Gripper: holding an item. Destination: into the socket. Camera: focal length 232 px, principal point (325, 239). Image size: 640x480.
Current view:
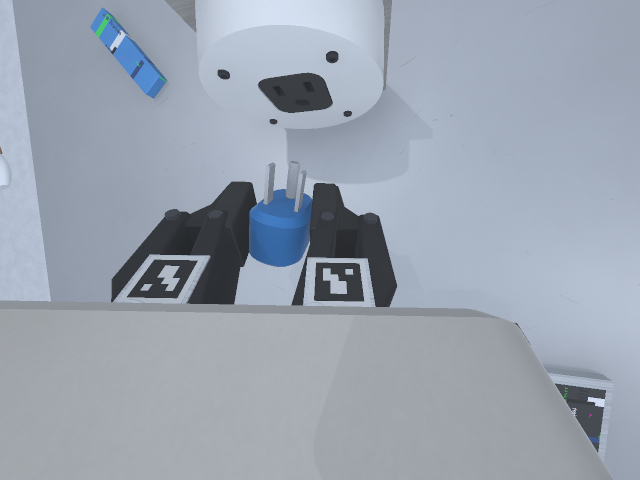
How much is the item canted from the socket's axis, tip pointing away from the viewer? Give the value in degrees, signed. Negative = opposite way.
-27
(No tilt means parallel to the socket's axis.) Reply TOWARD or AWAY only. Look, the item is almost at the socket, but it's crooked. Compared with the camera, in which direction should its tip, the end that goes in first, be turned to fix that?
AWAY
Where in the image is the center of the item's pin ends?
(290, 165)
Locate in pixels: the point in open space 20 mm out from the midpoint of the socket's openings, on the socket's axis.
(298, 144)
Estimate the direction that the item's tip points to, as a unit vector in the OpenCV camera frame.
[0.19, -0.85, -0.50]
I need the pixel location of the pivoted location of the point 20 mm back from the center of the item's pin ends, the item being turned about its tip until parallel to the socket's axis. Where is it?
(291, 215)
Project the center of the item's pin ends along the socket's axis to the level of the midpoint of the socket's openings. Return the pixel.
(289, 83)
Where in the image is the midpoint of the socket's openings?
(298, 96)
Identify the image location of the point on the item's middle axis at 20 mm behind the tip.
(285, 210)
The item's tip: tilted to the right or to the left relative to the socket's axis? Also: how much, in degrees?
8 degrees right
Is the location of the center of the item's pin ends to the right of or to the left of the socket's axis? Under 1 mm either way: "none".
Left
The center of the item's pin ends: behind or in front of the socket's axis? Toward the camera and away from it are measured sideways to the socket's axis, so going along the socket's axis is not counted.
In front
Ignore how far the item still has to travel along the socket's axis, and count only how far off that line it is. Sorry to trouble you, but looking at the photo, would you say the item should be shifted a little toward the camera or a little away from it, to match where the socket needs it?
away
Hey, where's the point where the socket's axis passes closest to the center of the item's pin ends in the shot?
(299, 170)
